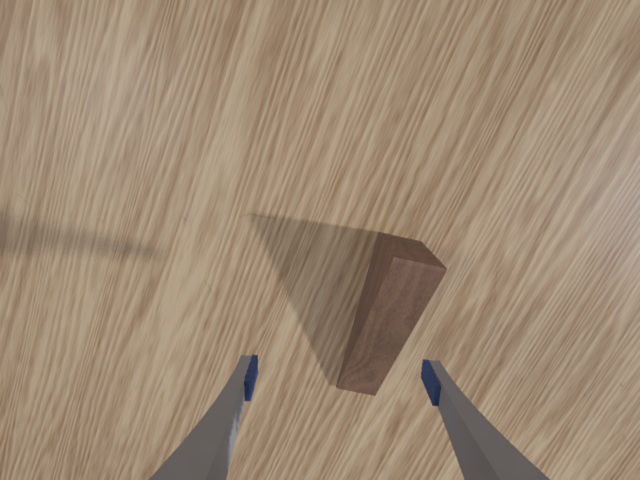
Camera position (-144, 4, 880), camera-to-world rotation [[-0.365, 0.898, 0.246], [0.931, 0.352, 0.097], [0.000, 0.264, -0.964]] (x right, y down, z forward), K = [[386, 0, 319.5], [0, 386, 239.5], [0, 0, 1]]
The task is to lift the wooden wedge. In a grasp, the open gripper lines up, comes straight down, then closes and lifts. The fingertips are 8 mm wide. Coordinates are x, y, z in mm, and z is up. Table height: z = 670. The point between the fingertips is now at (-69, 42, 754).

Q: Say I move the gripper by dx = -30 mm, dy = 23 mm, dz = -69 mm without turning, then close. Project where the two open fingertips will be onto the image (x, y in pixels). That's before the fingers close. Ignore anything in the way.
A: (337, 256) and (451, 259)

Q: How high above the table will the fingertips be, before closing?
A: 14 mm

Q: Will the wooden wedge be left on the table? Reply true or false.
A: false
